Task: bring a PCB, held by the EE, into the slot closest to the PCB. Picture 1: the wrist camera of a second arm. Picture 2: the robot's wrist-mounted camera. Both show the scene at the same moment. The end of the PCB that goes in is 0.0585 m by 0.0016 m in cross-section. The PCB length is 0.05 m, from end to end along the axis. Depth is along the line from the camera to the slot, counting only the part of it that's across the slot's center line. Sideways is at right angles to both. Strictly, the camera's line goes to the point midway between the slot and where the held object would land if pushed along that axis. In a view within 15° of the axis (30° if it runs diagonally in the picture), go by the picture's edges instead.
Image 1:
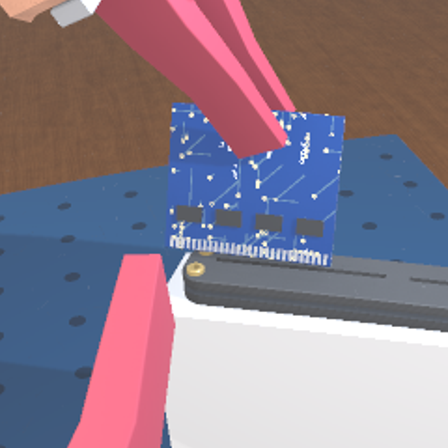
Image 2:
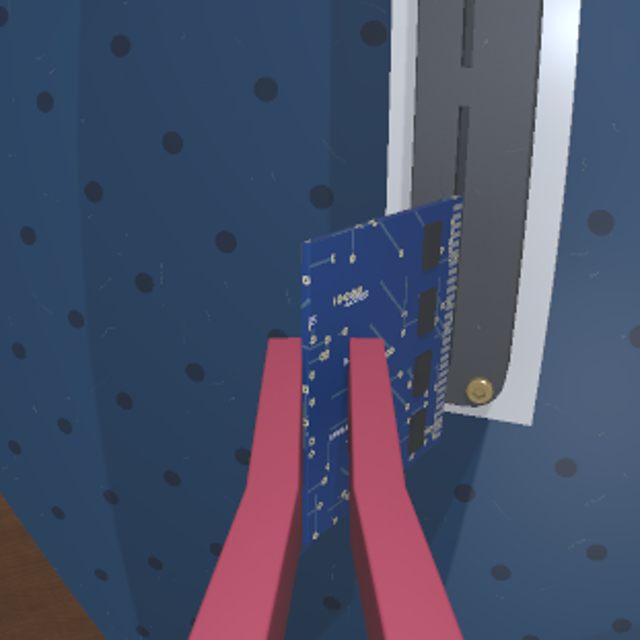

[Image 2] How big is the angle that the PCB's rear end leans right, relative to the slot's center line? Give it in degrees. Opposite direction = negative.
-19
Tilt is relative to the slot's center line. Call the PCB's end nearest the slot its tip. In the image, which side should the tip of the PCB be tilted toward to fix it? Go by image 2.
Left
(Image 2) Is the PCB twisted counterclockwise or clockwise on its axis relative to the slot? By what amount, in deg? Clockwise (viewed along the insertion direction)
0°
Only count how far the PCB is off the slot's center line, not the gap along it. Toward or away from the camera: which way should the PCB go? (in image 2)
Toward the camera
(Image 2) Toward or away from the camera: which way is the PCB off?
Away from the camera
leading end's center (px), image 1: (246, 256)
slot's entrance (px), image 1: (299, 267)
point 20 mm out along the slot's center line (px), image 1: (298, 215)
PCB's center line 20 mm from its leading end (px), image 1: (250, 198)
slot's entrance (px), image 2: (455, 242)
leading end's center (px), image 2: (449, 325)
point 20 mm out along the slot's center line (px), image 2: (438, 271)
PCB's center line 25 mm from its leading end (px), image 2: (386, 361)
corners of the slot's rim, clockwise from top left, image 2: (459, 107), (469, 108), (450, 364), (441, 363)
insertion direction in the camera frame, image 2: [0.31, -0.51, 0.80]
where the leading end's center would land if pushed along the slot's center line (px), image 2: (451, 320)
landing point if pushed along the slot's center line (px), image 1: (246, 262)
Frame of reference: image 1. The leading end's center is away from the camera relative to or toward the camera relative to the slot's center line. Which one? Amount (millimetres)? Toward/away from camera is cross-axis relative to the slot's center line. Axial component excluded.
away, 4.4 mm
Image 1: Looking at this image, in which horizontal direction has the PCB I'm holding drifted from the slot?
To the left.
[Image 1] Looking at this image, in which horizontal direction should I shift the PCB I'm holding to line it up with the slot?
To the right.
